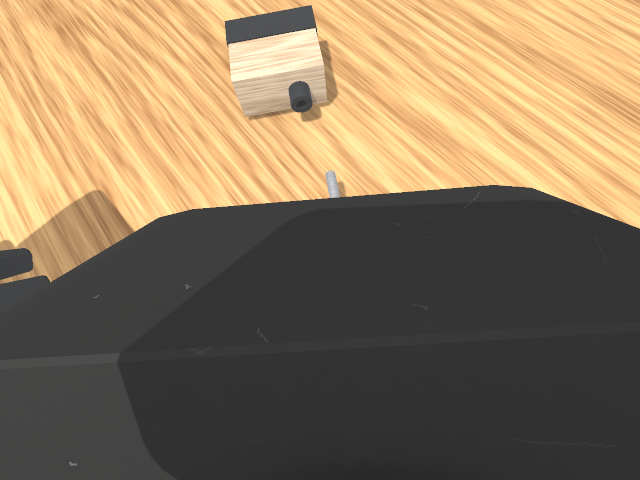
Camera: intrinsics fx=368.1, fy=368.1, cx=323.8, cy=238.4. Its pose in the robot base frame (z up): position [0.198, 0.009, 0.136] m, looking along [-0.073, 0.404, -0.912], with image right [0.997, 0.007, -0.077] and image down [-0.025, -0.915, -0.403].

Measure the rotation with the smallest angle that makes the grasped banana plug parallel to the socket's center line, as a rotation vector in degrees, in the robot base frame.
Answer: [0, 0, 0]
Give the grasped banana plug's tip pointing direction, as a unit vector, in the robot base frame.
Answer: [-0.17, 0.99, 0.00]
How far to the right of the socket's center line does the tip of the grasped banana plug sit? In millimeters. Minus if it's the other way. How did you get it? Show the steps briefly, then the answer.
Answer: Tip at (329, 172), socket at (301, 104)
Gap along the axis ≈ 37.4 mm
Pushed straight in, it lands at (315, 102)
Its miss has a component of 13.7 px to the right
Scale that way ≈ 2.29 px/mm
Offset = 13.7 / 2.29 = 6.0 mm
So: 6.0
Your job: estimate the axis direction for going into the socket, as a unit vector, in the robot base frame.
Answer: [-0.17, 0.99, 0.00]
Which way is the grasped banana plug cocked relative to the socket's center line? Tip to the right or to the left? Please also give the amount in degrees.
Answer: 0 deg
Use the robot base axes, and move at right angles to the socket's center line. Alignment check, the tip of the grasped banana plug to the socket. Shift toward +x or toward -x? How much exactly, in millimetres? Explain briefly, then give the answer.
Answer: Move to the right ≈ -6.0 mm, along [0.98, 0.17, 0.03]
Move away from the viewer ≈ -0.3 mm, along [0.03, 0.01, -1.00]
x: -6.0 × 0.98 + -0.3 × 0.03 = -5.9 mm
So: -x, 5.9 mm
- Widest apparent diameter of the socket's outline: 11 px
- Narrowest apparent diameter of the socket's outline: 8 px
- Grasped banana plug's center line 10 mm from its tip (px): (334, 194)
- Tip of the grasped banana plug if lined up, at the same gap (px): (315, 175)
